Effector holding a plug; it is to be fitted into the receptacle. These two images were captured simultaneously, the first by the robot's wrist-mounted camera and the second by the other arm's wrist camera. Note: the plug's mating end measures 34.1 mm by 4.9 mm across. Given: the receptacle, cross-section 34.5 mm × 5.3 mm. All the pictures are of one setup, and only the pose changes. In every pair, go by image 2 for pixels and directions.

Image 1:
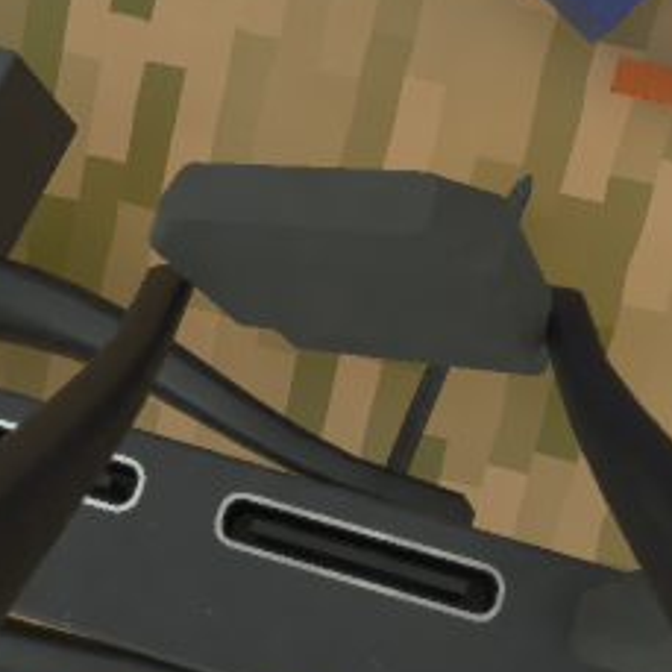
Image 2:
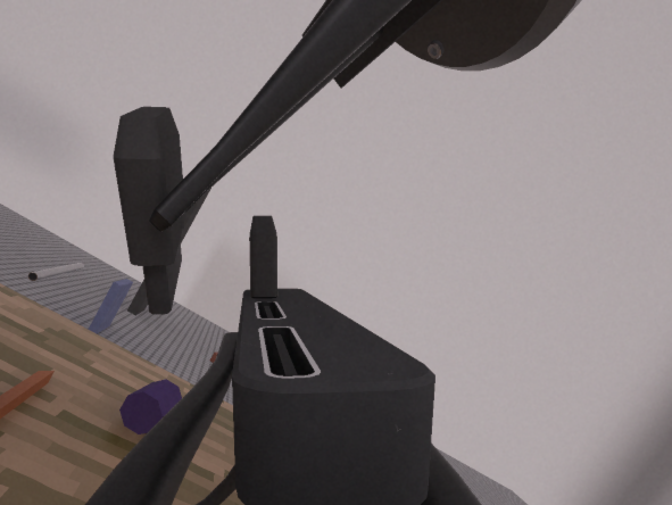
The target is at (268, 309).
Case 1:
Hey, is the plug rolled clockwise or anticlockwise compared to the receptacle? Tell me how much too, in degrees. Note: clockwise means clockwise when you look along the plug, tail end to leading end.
2.8° anticlockwise
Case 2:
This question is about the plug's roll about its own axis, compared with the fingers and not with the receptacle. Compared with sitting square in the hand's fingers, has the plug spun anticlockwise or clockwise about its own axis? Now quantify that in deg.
10.9° clockwise
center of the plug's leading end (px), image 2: (167, 282)
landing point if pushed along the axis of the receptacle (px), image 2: (169, 311)
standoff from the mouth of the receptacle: 7 mm

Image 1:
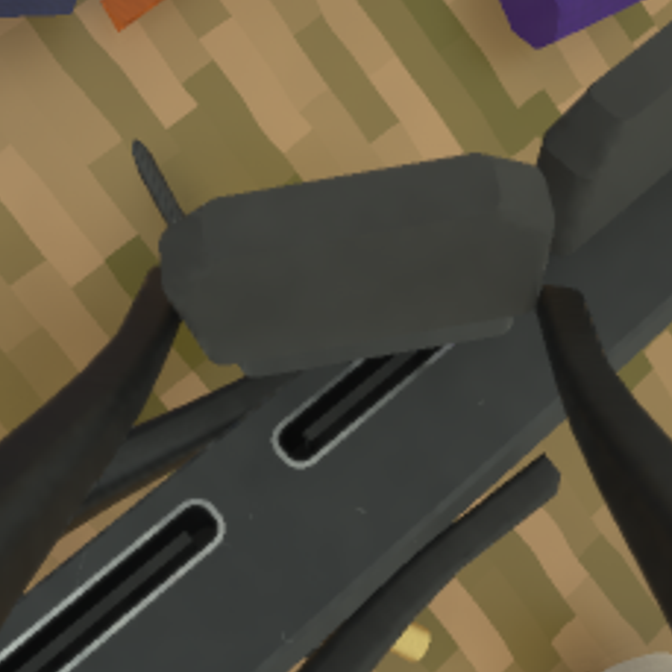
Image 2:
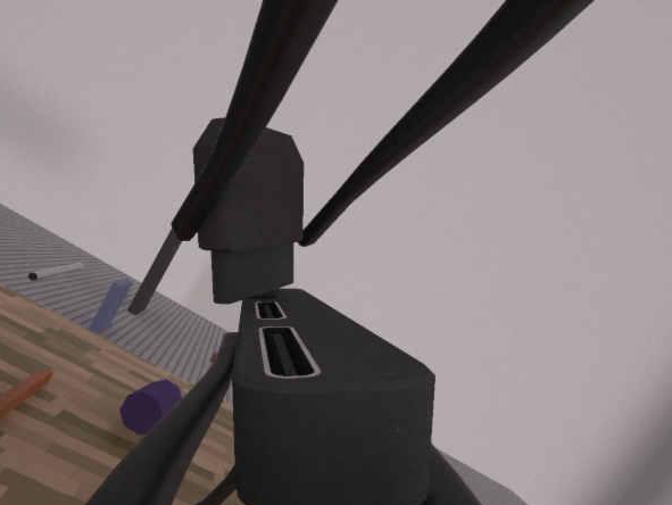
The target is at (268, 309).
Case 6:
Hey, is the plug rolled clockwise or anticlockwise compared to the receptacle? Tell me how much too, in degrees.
32.7° clockwise
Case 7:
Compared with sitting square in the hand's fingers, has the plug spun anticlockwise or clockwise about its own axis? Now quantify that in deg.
12.1° anticlockwise
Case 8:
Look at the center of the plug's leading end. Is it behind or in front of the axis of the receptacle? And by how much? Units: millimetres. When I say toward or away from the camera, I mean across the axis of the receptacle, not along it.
0 mm
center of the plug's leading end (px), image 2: (258, 291)
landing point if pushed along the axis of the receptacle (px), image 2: (258, 309)
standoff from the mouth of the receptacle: 5 mm
